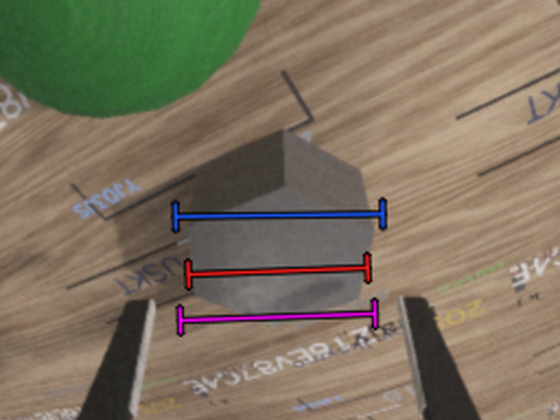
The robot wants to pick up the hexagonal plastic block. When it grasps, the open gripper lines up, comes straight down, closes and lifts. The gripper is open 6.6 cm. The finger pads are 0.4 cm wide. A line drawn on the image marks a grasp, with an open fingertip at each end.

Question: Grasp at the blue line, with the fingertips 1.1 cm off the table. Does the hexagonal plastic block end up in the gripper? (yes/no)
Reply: yes
